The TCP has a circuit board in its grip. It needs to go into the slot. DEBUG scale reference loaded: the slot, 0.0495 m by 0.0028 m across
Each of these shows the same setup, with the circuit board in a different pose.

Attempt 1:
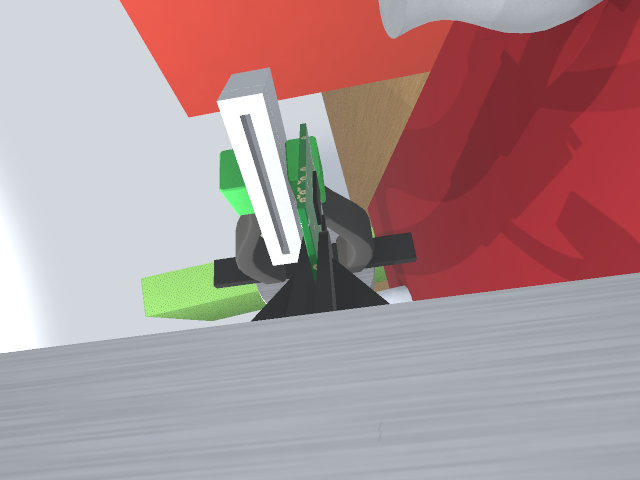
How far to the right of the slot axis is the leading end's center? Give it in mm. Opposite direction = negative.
+15.0
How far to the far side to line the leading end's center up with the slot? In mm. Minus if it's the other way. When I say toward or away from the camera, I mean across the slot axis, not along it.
-0.4
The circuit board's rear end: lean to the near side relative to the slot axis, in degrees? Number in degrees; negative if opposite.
0
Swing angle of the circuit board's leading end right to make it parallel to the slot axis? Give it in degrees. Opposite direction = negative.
0
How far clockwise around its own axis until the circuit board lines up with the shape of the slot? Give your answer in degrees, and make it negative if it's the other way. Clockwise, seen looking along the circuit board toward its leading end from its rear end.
0
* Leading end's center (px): [317, 199]
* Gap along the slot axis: 0.4 mm

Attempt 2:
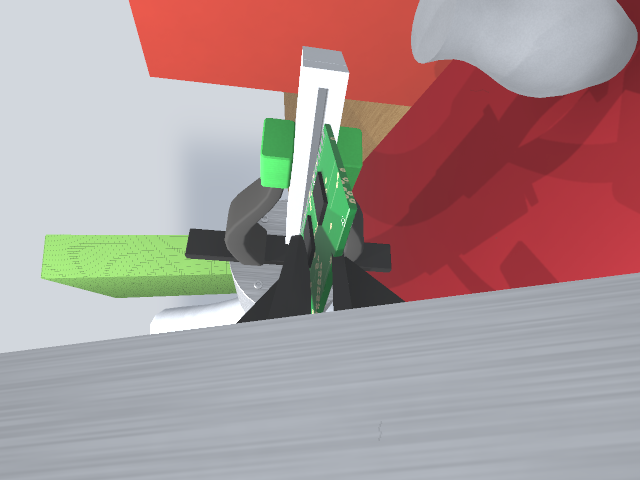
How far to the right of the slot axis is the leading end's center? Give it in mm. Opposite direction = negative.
-1.0
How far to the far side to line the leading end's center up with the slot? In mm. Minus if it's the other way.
-6.8
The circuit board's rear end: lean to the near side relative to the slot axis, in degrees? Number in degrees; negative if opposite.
0
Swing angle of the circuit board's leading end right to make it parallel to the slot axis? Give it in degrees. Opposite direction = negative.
+4
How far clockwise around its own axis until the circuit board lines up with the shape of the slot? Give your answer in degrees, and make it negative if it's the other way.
-4
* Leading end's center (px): [309, 199]
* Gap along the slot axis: 4.6 mm

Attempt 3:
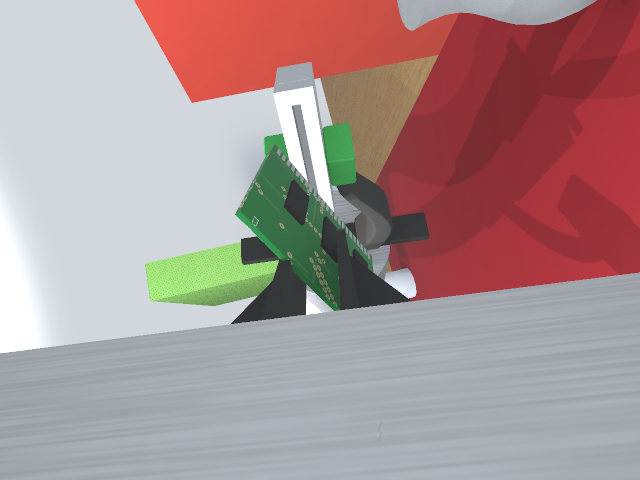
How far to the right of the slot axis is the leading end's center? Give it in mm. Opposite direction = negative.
+4.3
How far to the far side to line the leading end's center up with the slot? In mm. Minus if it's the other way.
-0.4
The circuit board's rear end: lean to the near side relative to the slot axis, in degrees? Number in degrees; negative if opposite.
+9
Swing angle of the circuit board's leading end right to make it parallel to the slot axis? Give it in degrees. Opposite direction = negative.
-5
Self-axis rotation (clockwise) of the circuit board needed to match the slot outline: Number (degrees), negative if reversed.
+30
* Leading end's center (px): [325, 205]
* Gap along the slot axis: 17.6 mm

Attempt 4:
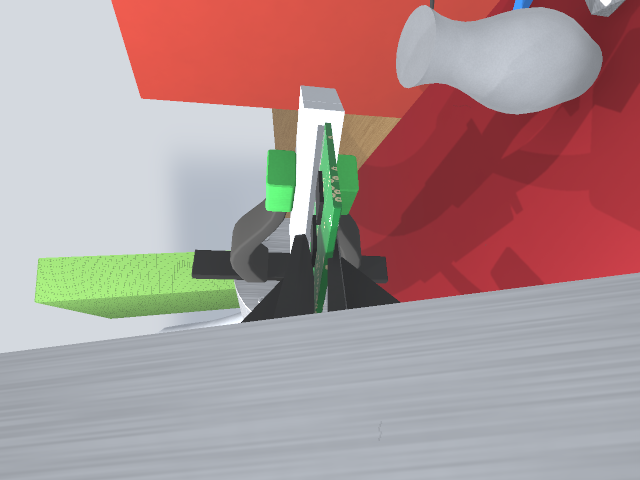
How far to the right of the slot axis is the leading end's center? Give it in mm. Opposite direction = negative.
+1.1
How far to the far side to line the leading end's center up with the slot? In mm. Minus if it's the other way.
+5.0
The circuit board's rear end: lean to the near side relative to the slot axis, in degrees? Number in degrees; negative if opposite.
-1
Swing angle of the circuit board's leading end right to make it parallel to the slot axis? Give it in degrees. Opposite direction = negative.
-3
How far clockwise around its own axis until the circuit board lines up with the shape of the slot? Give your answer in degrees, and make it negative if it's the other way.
0
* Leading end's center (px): [317, 199]
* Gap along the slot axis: 9.4 mm

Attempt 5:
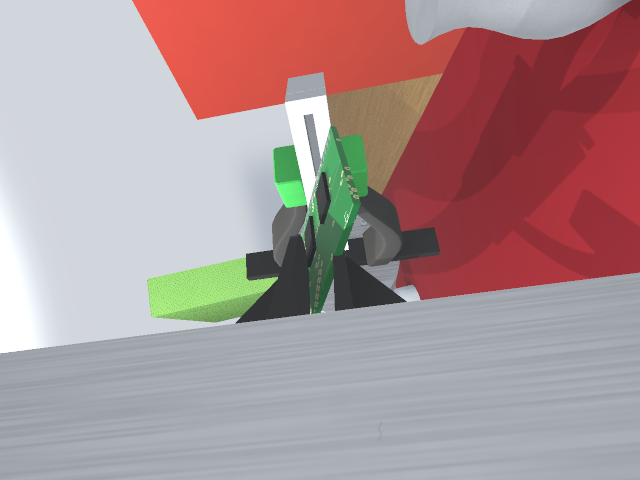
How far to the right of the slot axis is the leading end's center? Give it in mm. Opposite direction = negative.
-3.1
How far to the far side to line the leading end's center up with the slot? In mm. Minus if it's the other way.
+1.5
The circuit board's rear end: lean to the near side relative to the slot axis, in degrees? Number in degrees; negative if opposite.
+2
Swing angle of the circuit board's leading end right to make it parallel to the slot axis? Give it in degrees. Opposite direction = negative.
+3
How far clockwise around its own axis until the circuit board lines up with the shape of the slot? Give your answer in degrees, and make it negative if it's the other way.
-24
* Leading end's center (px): [312, 201]
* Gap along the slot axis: 10.8 mm

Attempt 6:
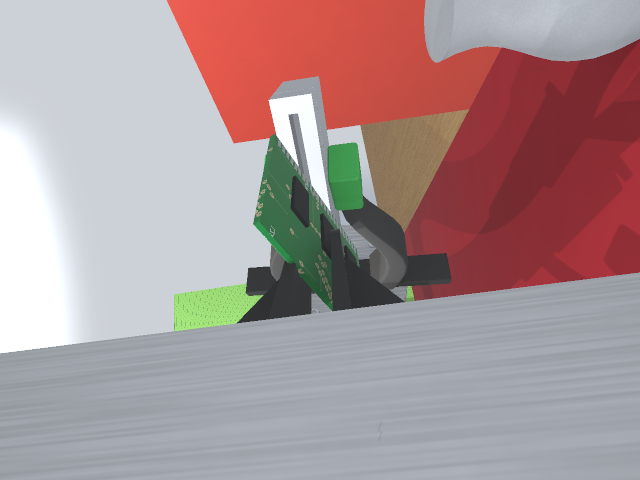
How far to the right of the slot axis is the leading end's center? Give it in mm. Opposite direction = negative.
+3.4
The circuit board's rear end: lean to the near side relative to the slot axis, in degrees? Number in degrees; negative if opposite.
-3
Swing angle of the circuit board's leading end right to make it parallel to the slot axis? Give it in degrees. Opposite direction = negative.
+7
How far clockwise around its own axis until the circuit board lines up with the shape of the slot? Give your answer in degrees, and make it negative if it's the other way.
+21
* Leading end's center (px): [318, 199]
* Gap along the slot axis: 3.2 mm

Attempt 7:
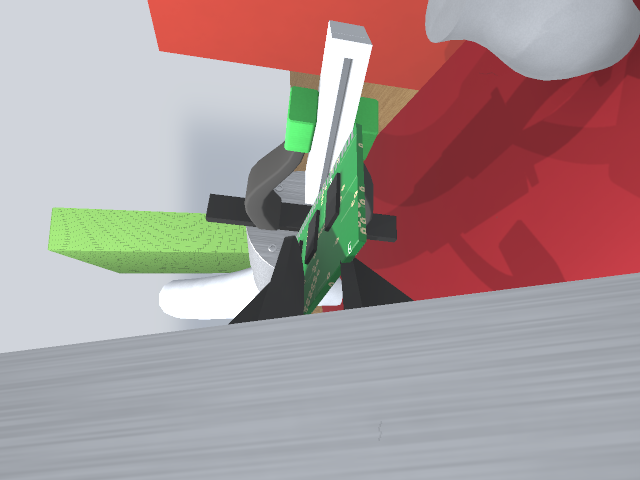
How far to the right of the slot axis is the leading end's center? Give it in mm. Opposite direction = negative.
-4.5
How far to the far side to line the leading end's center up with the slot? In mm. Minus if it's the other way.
-5.4
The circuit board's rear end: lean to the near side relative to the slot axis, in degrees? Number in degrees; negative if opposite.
-6
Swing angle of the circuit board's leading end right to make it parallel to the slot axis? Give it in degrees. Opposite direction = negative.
-5
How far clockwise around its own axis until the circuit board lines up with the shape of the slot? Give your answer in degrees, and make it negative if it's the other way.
-13
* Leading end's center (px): [323, 190]
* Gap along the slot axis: 24.1 mm

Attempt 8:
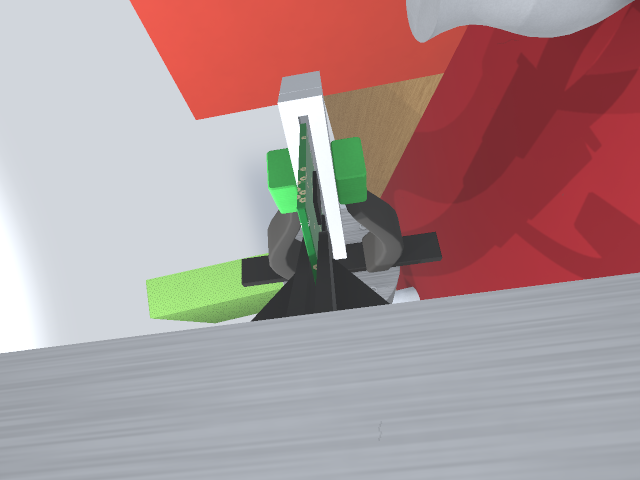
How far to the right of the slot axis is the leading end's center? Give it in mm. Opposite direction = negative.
0.0
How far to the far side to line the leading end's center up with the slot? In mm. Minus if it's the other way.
0.0
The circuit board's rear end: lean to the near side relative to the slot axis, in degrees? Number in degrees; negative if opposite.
0
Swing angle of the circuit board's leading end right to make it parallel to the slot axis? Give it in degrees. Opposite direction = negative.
0
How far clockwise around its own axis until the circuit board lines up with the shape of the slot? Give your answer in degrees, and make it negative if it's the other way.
0
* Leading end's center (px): [318, 199]
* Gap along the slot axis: 3.7 mm
